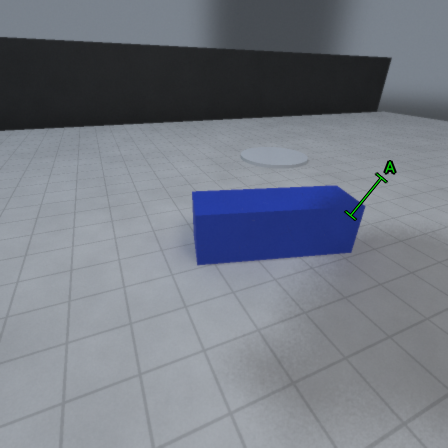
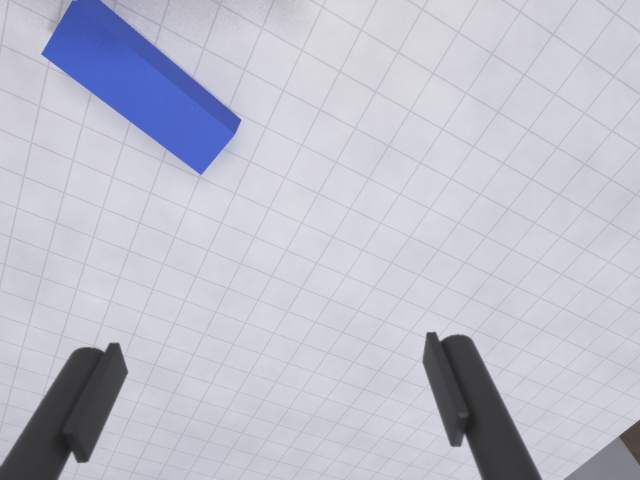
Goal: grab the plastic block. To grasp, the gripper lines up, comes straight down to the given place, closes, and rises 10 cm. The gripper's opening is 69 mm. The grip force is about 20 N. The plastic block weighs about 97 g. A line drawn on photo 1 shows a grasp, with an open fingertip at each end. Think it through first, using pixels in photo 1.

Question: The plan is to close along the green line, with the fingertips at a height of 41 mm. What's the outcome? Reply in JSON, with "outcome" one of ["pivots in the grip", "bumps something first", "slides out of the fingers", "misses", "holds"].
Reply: Open fingertips: (350, 215) and (381, 177)
Way in: clear.
Between the pads: nothing. They close 8 mm short of it.
Answer: {"outcome": "misses"}
